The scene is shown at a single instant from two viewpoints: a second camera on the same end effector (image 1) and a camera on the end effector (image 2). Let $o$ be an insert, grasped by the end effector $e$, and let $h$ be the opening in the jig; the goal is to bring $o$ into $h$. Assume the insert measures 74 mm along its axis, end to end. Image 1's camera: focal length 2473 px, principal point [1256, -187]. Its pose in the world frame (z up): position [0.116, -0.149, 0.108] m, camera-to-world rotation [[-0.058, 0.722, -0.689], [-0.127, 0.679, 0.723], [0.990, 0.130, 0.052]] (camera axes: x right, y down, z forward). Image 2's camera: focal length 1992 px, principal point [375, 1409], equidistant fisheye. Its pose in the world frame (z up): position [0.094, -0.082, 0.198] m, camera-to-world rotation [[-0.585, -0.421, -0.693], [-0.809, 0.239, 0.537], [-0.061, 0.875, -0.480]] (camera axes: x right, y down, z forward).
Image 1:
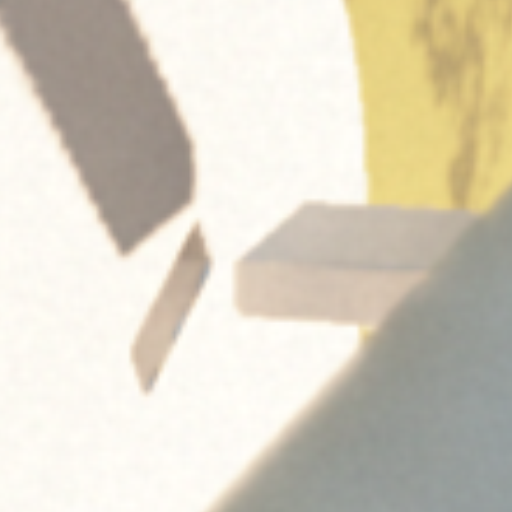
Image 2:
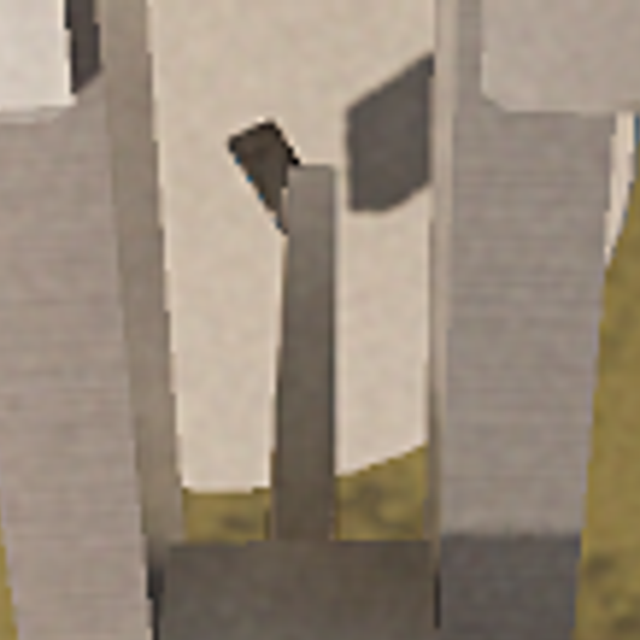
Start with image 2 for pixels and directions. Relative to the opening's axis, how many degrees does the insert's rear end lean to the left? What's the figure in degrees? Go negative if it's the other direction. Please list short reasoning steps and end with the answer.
Tip at [313, 219]
30 mm back along its center line: [307, 423]
If it were straight, that would be at [304, 426]
The difference has a component of 3.4 px to the right
At about 16.95 px/mm, that's 3.4 / 16.95 = 0.2 mm
Its rear end leans asin(0.2 / 30) = 0° that way
Answer: 0
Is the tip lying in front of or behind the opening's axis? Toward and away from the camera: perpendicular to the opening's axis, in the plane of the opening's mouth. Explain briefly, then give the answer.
Image 2: tip at [313, 219], opening at [280, 179]
Image 1: tip at [265, 257], opening at [173, 304]
Let g be the gap along the axis, d the offset away from image 2's camera, and s the offset to the right in image 2
s ≈ 2.5 mm
In image 2 it looks 2.8 mm out along the axis: 0.41 g + 0.91 d - 0.02 s = 2.8
In image 1 it looks 4.1 mm out along the axis: 0.93 g + 0.35 d - 0.12 s = 4.1
Solving: g = 4.3 mm, d = 1.2 mm
Answer: behind
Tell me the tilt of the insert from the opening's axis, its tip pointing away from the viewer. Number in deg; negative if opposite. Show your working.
If it were straight, the insert would be seen about 25° from end-on
It's seen about 25° from end-on
Its rear end leans 25 - 25 = 0°
Answer: 0
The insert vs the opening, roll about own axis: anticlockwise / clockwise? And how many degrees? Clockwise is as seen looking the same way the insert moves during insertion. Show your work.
Across its tip, its midline runs from [296, 219] to [331, 218]
Matched to the opening, that would run from [298, 226] to [329, 212]
So it's rolled about 27° clockwise
Answer: clockwise, 27 deg
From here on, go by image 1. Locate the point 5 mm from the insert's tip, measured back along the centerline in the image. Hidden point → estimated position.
[359, 263]
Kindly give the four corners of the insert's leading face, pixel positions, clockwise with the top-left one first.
[233, 262], [295, 208], [295, 251], [233, 308]
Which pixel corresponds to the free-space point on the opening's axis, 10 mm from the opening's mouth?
[364, 317]
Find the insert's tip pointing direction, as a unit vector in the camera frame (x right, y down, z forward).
[-1.00, -0.07, 0.00]
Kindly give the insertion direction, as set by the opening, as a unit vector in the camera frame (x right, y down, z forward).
[-1.00, -0.07, -0.01]
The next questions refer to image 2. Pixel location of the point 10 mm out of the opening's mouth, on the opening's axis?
[276, 236]
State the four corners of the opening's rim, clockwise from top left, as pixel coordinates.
[225, 140], [273, 118], [334, 218], [287, 239]
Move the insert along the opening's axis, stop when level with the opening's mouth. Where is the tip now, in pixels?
[314, 195]
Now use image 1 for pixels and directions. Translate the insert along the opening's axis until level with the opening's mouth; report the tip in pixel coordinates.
[184, 251]
